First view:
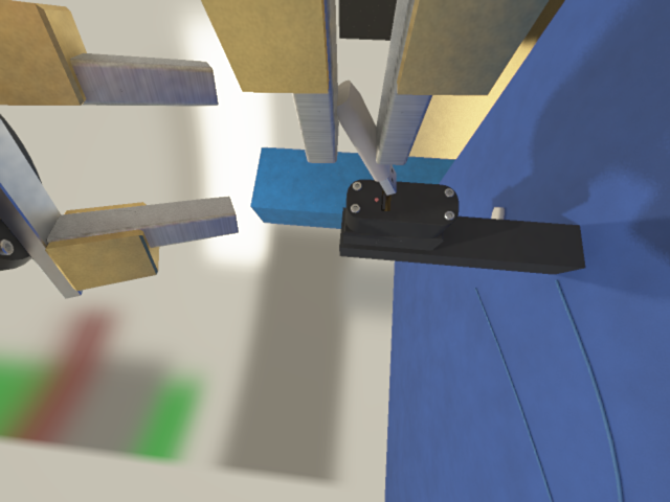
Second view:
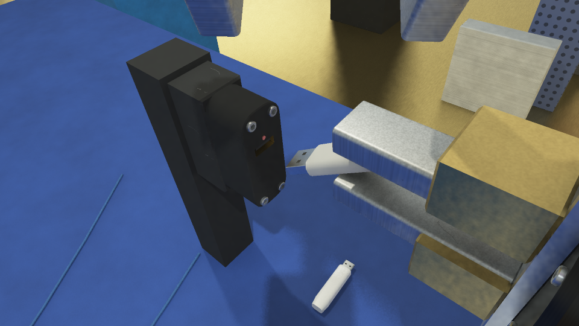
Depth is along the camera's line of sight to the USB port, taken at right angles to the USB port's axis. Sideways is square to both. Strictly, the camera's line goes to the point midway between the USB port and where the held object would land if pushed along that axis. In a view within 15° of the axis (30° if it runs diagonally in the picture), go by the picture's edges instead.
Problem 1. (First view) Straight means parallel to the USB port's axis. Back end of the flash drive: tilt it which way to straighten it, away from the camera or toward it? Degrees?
Toward the camera, 4°
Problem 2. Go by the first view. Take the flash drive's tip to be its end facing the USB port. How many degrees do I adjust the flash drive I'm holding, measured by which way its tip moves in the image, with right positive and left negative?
-31°
